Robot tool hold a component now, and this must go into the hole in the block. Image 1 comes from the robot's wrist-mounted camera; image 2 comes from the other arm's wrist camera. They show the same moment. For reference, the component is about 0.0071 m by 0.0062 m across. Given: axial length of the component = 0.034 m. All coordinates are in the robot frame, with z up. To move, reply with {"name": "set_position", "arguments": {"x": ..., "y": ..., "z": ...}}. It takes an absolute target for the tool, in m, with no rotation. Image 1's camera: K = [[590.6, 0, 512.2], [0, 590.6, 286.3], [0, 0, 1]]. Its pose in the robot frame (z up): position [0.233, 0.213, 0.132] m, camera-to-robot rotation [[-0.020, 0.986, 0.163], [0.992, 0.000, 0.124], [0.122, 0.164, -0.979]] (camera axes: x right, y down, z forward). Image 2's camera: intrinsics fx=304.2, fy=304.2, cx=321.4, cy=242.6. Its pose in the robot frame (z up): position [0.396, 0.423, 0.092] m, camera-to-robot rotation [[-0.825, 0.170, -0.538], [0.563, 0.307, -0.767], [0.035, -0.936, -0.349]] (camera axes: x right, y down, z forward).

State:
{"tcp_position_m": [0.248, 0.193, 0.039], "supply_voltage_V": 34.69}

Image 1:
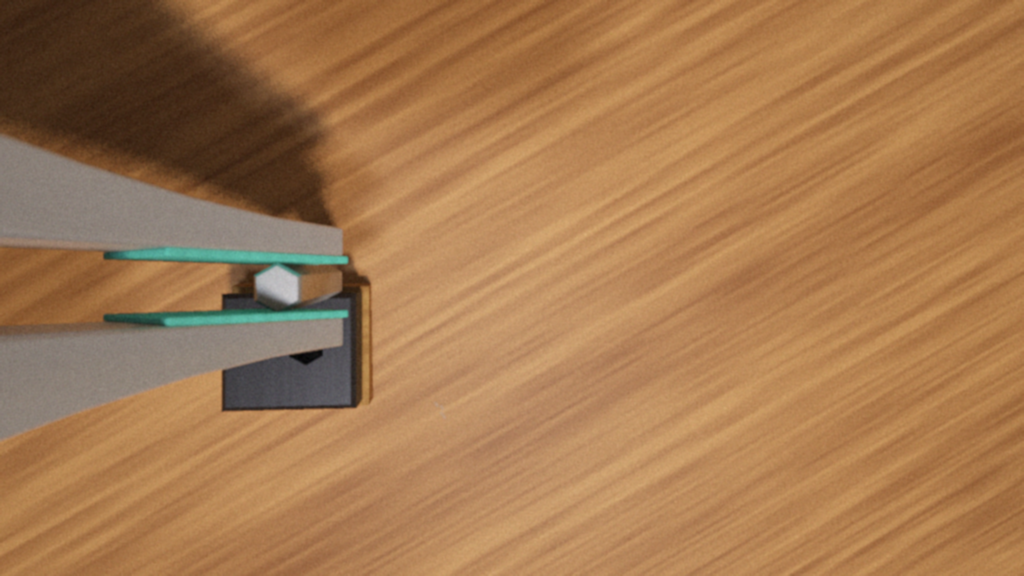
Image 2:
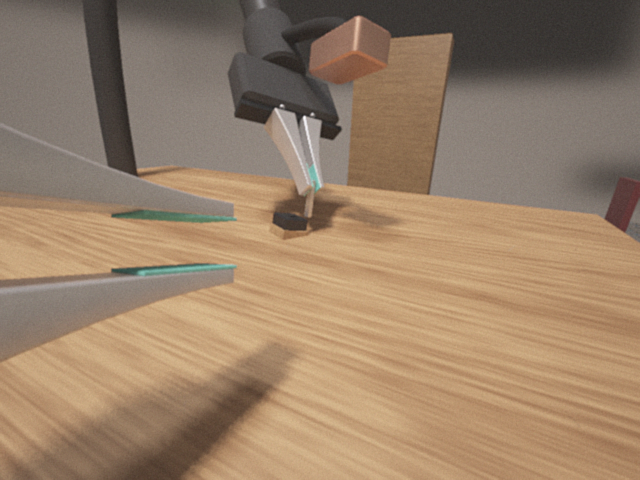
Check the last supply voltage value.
34.69 V

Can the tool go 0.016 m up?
{"name": "set_position", "arguments": {"x": 0.248, "y": 0.193, "z": 0.055}}

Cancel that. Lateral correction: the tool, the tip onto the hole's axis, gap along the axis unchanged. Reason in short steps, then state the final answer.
Now at [0.248, 0.193, 0.039]
Move by [0.013, -0.004, 0.002]
x: 0.248 + 0.013 = 0.261
y: 0.193 - 0.004 = 0.189
z: 0.039 + 0.002 = 0.041
Final answer: {"name": "set_position", "arguments": {"x": 0.261, "y": 0.189, "z": 0.041}}
